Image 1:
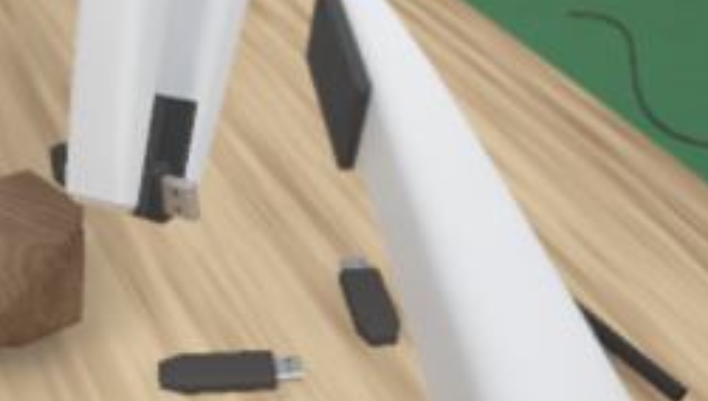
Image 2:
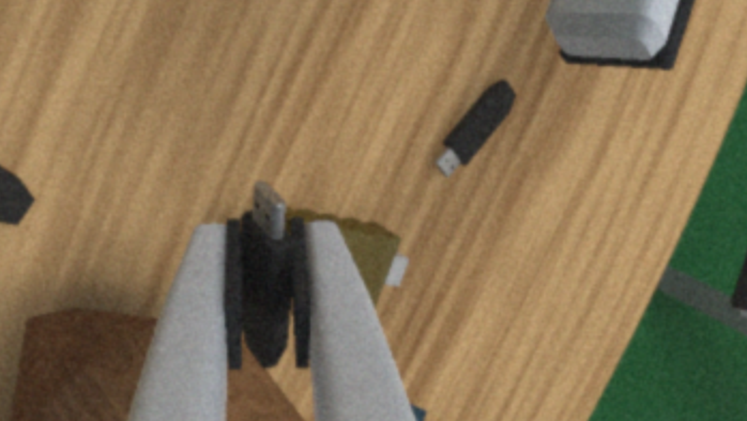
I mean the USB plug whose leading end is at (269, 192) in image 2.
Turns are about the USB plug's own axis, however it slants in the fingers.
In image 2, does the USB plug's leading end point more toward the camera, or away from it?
Toward
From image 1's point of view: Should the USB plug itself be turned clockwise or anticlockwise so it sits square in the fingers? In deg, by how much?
Clockwise, 28°
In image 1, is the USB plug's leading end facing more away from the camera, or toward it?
Toward
